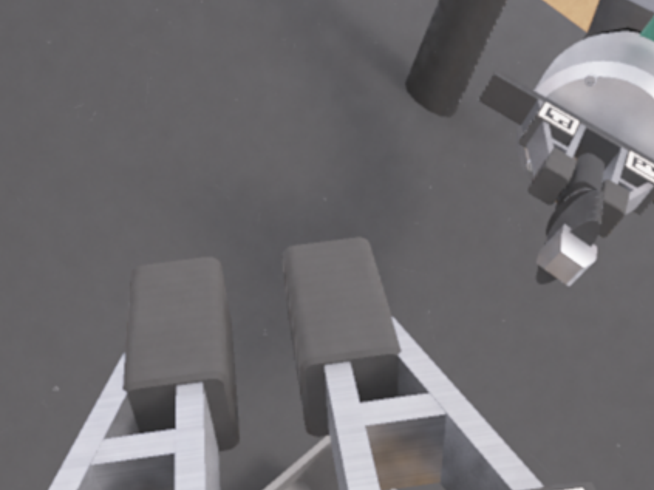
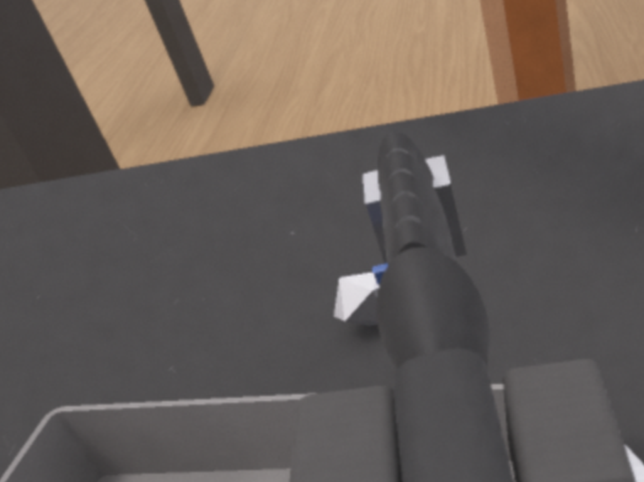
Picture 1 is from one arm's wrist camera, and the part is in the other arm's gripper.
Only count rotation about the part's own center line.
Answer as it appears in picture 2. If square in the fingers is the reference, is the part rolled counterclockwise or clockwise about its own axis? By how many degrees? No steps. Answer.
counterclockwise, 6°
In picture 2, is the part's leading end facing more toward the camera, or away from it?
away
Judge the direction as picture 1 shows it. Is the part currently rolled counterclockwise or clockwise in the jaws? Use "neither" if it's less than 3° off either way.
clockwise
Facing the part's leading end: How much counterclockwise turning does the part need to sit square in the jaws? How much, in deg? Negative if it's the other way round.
6
